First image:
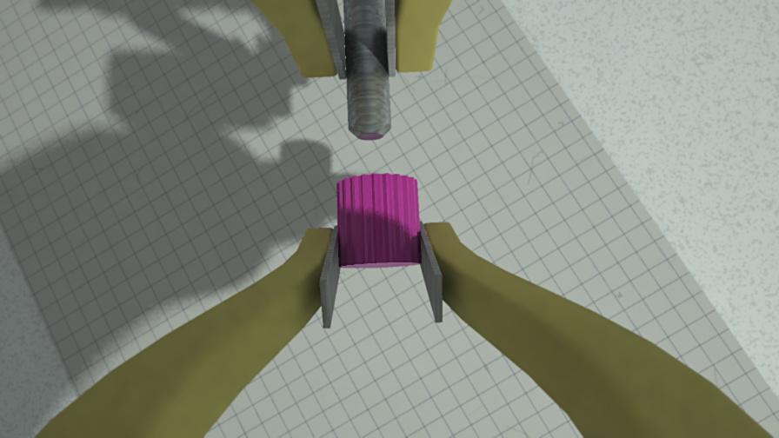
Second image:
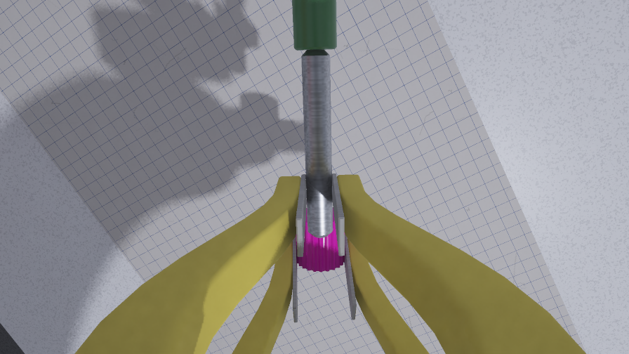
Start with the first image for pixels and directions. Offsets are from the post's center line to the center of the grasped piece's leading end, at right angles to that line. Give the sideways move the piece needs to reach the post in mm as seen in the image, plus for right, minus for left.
-1.1 mm
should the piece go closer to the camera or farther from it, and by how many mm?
closer to the camera, 28.0 mm
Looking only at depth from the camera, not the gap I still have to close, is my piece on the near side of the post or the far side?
It's on the far side.
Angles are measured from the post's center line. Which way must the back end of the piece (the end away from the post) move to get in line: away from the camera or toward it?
Away from the camera
